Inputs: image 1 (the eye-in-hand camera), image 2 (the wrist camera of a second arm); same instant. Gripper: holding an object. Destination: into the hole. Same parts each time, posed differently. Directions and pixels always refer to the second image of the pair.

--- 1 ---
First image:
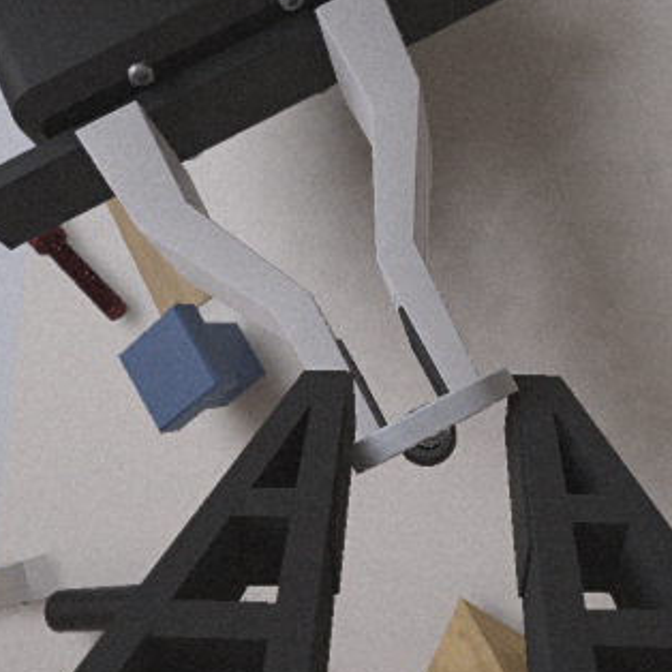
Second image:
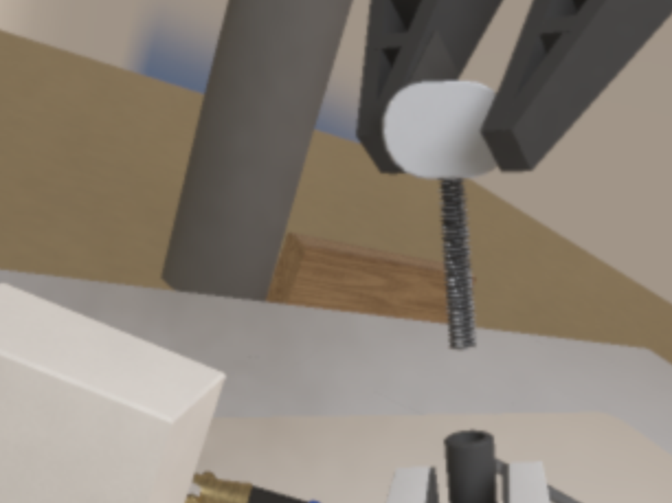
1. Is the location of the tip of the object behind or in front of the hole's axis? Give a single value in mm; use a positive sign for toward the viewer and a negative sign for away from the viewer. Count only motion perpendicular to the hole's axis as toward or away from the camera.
0
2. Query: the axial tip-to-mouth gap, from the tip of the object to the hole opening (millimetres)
16

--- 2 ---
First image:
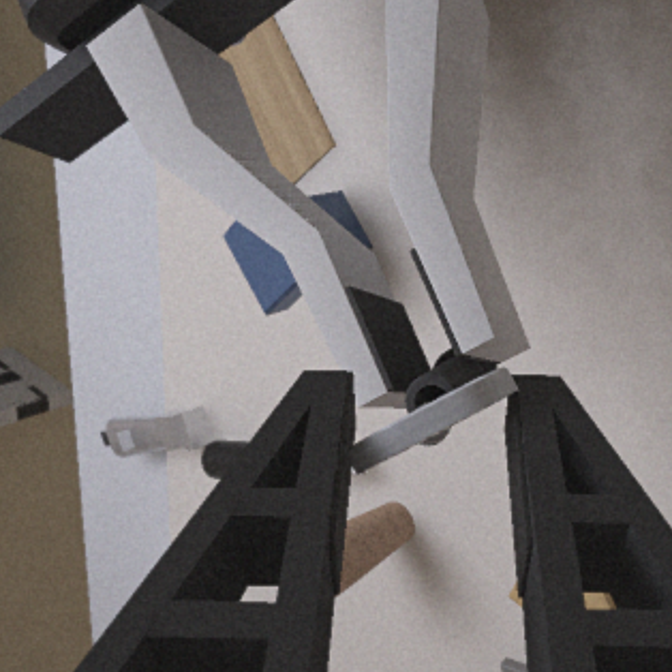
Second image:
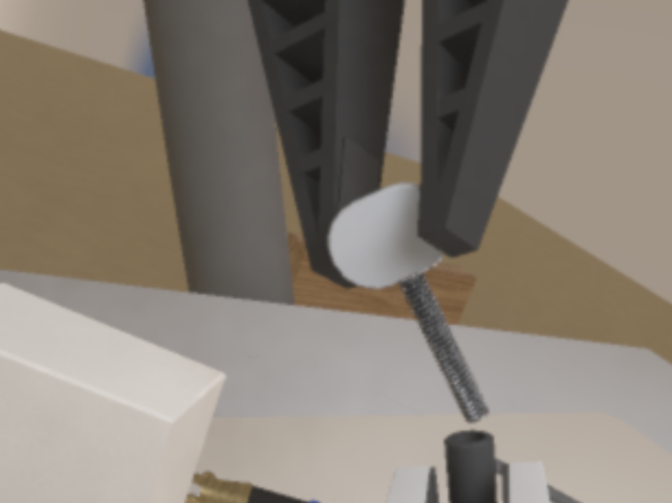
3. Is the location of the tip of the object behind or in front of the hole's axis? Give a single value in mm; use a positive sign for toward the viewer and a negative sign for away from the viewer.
-3
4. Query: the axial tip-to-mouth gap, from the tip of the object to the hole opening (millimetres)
3

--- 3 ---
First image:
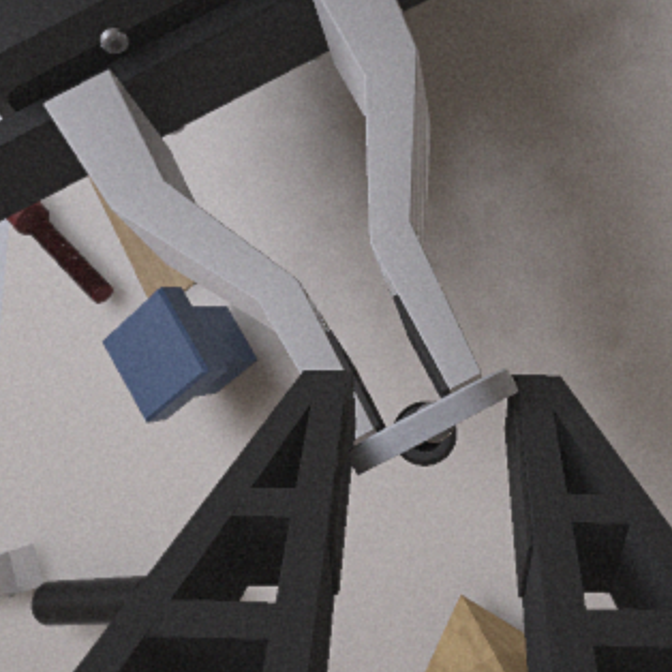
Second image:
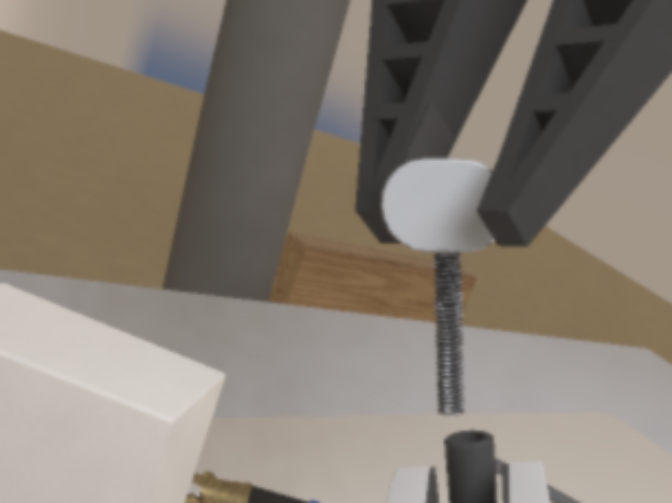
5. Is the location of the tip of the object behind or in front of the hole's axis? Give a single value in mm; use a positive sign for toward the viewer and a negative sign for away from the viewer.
0
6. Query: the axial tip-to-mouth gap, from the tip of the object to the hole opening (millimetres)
5

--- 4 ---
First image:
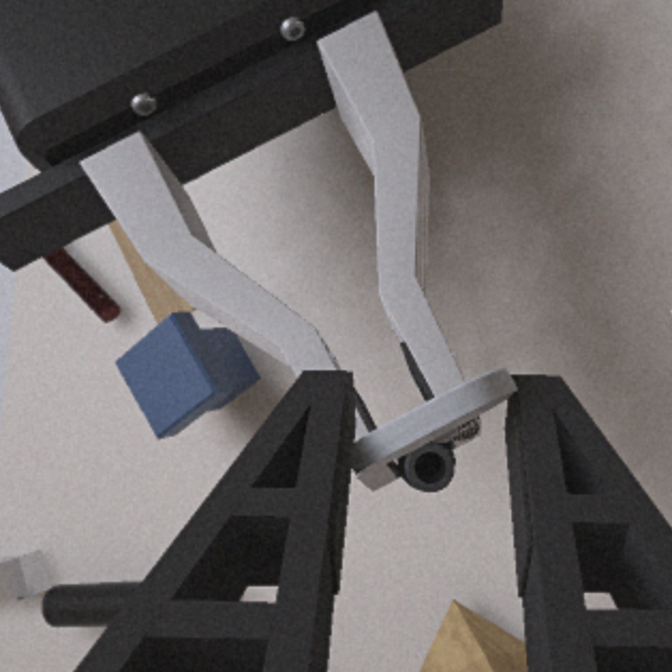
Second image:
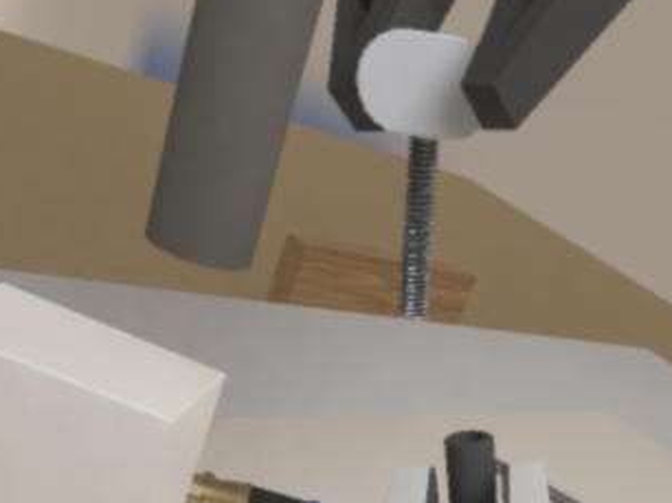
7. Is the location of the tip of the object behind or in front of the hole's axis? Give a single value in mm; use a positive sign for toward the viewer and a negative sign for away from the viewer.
4
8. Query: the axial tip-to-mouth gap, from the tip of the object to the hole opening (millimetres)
23

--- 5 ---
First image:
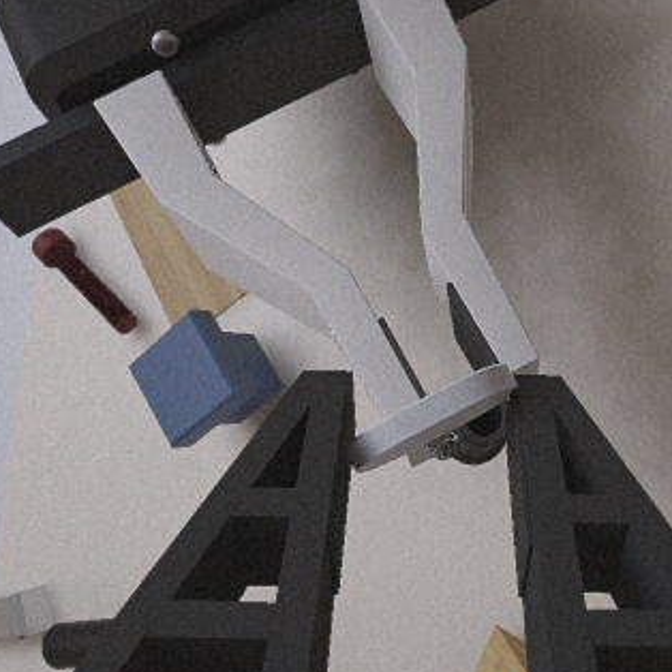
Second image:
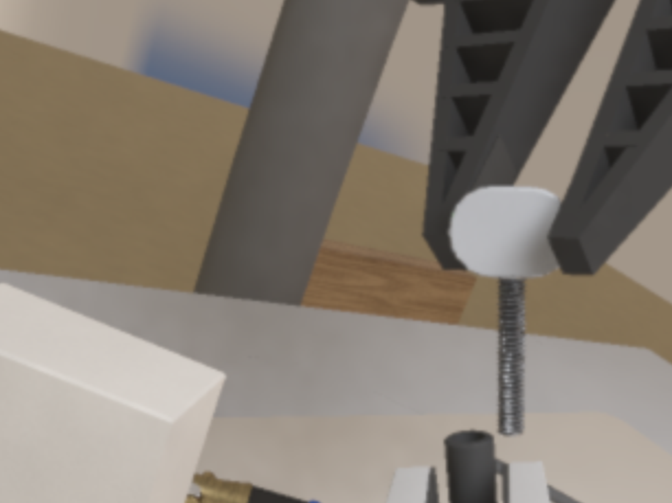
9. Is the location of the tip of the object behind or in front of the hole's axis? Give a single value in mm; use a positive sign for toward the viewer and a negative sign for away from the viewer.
0
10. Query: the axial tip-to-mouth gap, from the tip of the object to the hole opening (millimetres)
0

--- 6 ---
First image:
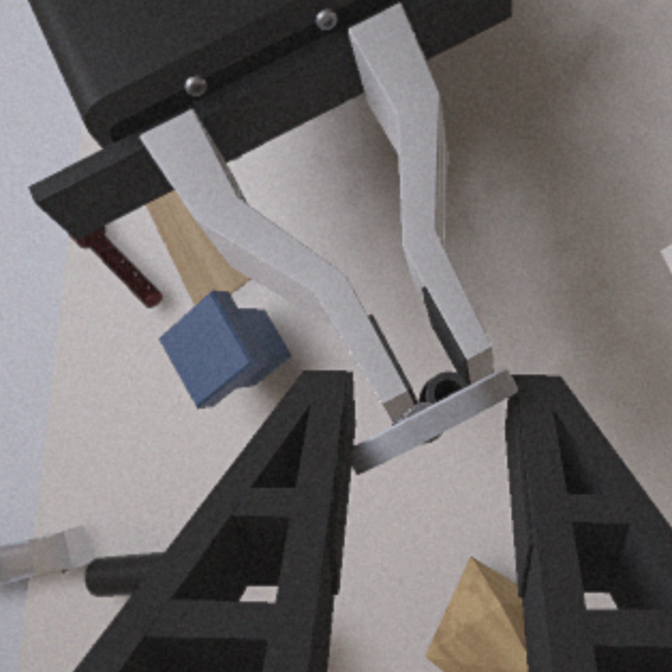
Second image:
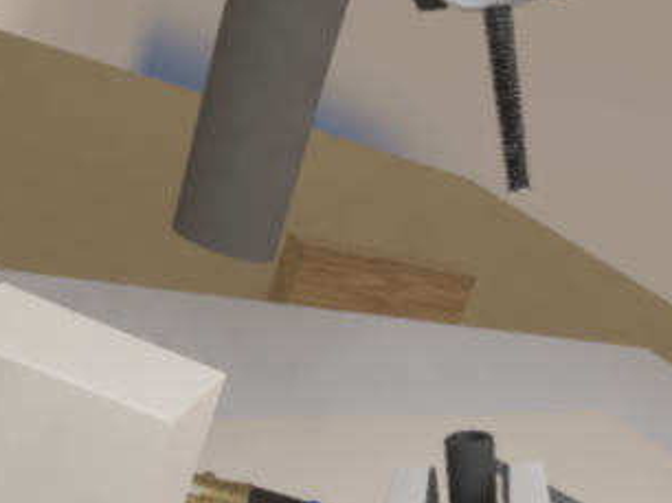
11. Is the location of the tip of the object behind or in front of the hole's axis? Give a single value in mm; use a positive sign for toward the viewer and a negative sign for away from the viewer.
-4
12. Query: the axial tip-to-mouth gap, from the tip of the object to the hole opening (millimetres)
41
